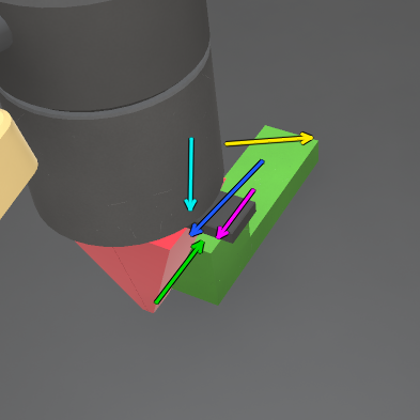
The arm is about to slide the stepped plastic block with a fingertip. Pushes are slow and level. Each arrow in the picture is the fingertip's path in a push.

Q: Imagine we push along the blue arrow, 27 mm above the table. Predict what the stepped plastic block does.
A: It slides along with almost no turn.
